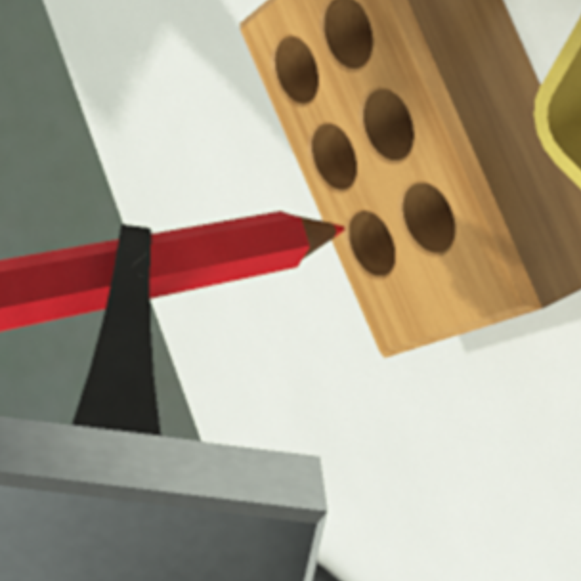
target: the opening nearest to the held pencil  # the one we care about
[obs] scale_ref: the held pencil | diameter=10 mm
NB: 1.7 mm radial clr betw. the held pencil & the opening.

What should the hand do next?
Tilt the held pencil's rear end 7.9 degrees toward the bottom of the picture and 6.8 degrees further from the camera, pivoting on its leading end. Shift the held pencil 3.9 mm toward the bottom of the picture and 3.6 mm further from the camera. Then push it straight in.

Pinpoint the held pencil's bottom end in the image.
(343, 228)

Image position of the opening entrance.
(426, 218)

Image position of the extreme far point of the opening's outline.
(404, 227)

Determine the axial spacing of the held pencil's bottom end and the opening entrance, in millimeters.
20.6

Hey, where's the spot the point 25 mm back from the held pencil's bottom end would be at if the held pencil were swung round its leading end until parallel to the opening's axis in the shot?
(226, 275)

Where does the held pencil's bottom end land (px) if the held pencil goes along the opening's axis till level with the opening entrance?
(430, 193)
